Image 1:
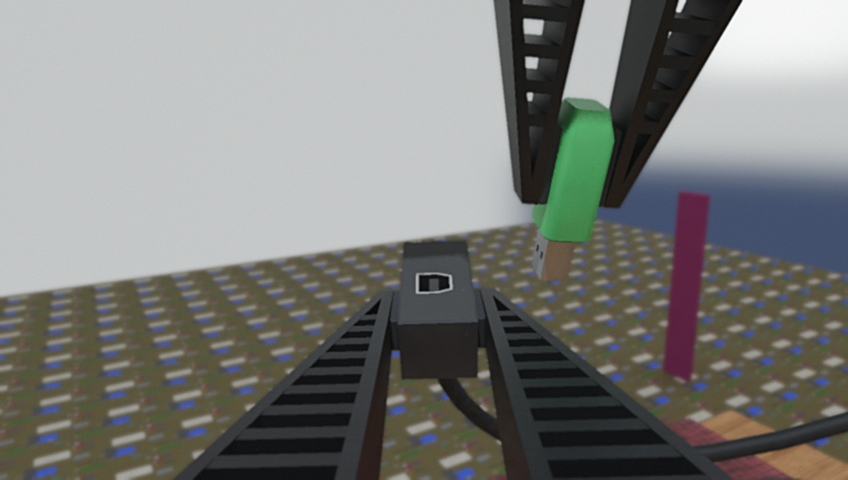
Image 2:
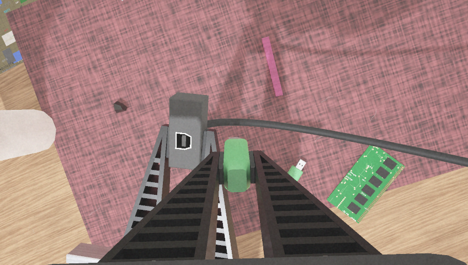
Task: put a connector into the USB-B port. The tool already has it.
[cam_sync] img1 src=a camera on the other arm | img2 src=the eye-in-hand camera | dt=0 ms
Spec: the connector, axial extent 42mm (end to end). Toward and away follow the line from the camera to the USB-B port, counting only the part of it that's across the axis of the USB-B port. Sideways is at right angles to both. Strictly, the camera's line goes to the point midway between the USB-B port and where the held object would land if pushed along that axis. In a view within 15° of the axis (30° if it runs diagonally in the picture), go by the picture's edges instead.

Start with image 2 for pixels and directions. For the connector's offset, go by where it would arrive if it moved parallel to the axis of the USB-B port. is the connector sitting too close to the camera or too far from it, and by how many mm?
too close to the camera, 14.0 mm
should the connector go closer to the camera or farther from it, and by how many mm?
farther from the camera, 14.0 mm
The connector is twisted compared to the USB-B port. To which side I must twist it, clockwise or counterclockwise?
Clockwise
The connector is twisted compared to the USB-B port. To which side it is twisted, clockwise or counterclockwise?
Counterclockwise
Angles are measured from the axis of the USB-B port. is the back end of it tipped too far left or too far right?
right
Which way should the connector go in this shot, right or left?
It should go left.
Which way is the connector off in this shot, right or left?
It's off to the right.
